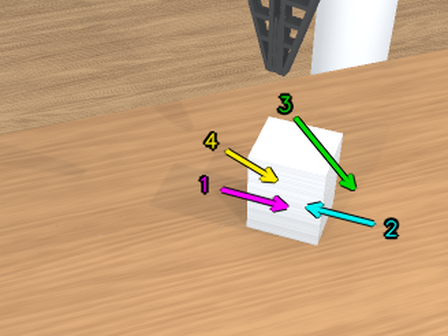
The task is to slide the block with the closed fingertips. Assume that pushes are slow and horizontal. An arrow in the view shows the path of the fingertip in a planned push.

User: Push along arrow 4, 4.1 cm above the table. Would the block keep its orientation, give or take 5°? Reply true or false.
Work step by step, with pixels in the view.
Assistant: The push goes from (227, 151) to (274, 179).
In the view, it goes mostly right.
The center of mass is at (293, 181). Projected to the push's height, it's at (293, 176).
The push's line passes below the center of mass.
Pushing right, below the center of mass, turns it counterclockwise.
Answer: false
